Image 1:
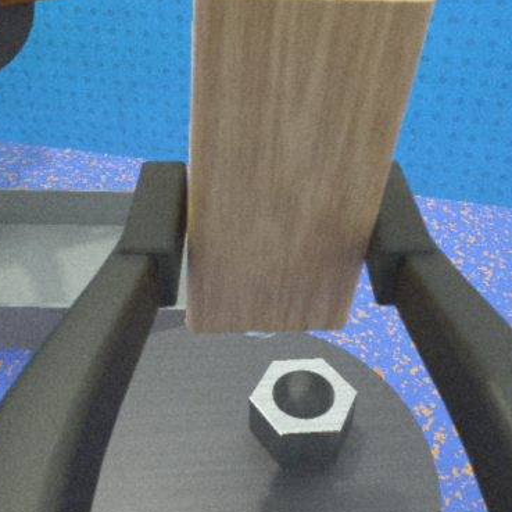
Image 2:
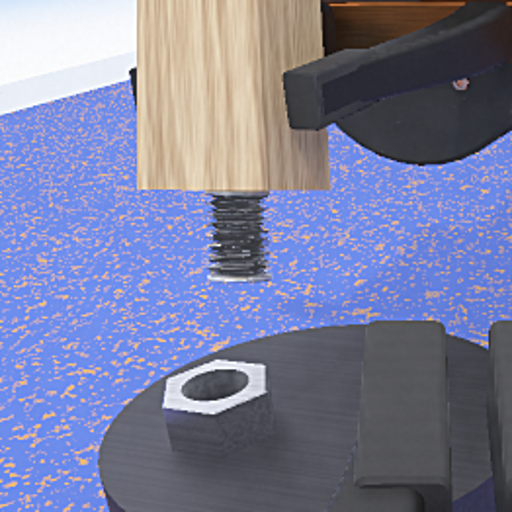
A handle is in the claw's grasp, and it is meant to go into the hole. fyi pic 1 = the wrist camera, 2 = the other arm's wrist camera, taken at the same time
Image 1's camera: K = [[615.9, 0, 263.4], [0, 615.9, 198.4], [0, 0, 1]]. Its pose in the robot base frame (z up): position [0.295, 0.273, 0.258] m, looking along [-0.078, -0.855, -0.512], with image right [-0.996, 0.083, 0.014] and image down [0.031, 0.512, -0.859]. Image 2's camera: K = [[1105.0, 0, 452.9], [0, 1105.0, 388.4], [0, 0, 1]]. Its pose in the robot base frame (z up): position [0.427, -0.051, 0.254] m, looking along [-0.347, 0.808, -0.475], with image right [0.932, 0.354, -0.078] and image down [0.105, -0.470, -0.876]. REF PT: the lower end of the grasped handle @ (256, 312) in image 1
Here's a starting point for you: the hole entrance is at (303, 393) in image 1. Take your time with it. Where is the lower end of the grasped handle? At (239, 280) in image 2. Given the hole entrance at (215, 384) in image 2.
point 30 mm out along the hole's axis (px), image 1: (309, 310)
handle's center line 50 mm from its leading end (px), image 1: (274, 176)
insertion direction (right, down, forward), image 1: [-0.01, 0.86, 0.51]
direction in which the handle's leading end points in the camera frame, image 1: [-0.08, 0.65, 0.76]
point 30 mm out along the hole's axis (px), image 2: (193, 276)
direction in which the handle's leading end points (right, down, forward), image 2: [0.00, 0.98, 0.18]
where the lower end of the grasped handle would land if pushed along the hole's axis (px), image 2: (259, 390)
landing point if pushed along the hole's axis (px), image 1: (255, 395)

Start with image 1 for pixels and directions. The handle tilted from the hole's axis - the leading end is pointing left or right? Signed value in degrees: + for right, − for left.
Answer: -5

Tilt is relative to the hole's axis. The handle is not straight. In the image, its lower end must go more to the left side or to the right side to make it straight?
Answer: right

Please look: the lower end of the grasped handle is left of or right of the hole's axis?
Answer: left

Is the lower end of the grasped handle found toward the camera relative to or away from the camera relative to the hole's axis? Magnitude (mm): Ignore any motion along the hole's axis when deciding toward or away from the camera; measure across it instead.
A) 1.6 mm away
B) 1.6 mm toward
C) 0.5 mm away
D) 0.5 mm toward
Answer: B

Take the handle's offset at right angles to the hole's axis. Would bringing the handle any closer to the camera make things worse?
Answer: Yes

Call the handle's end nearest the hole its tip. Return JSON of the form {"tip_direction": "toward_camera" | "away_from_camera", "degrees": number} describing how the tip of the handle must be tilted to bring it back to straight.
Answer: {"tip_direction": "toward_camera", "degrees": 18}

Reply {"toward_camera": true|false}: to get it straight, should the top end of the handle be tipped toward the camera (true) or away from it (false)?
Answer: {"toward_camera": false}
